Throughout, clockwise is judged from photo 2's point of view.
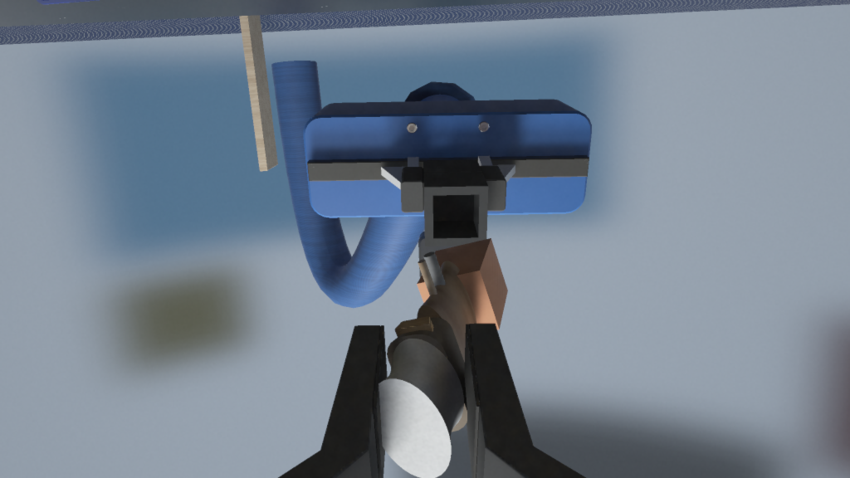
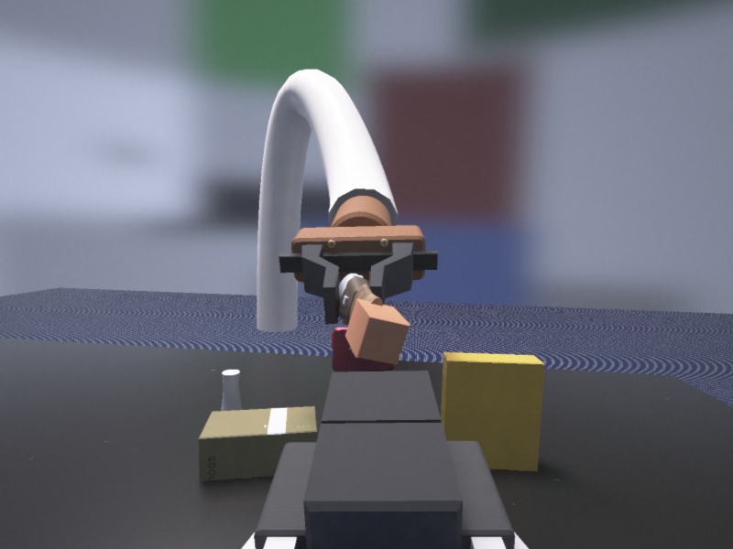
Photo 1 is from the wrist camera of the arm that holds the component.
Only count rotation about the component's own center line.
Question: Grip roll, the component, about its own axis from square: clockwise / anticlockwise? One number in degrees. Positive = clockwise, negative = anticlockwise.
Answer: 19
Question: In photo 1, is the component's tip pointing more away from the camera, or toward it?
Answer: away
